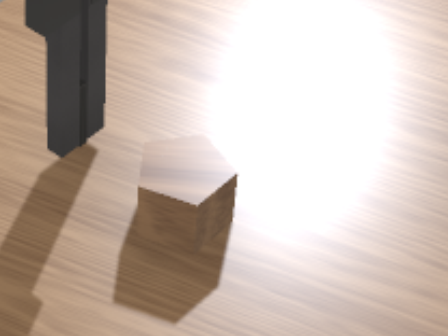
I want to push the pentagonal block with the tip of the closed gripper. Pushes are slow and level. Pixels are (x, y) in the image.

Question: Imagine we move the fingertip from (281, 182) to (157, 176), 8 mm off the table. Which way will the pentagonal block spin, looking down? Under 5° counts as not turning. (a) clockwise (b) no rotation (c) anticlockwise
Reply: c
